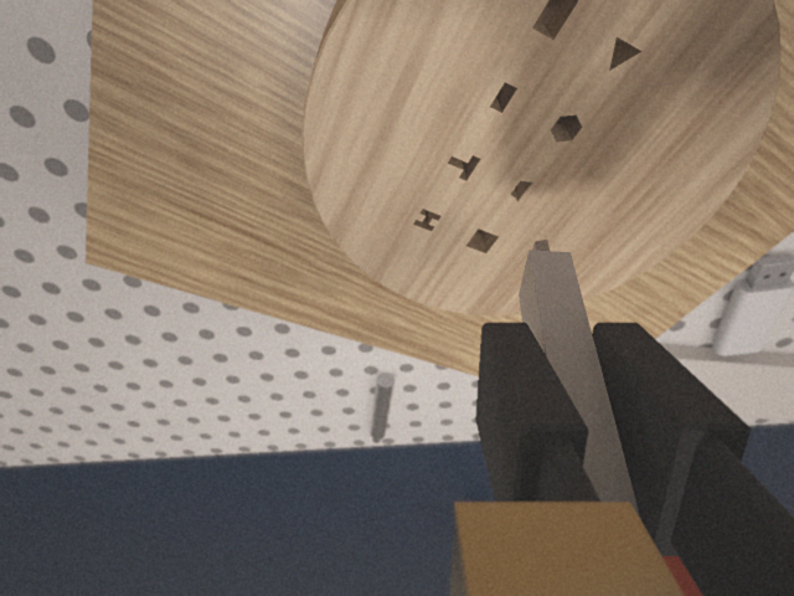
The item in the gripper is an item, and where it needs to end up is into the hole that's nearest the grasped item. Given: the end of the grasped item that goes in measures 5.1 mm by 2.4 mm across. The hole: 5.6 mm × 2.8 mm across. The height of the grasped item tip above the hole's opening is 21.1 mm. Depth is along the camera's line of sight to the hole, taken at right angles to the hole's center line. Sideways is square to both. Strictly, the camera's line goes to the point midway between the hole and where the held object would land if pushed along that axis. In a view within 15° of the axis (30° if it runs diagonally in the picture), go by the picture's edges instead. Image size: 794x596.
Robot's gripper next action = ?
Tilt the item's rear end 3.9 deg to the right and 3.7 deg further from the camera, pivoting on its tip. Turn it 24.9 deg clockwise, as seen from its rear end. Then guide it straight in.
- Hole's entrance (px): [520, 190]
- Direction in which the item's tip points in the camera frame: [0.09, -0.69, 0.72]
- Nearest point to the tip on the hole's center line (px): [538, 248]
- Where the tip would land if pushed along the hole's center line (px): [520, 190]
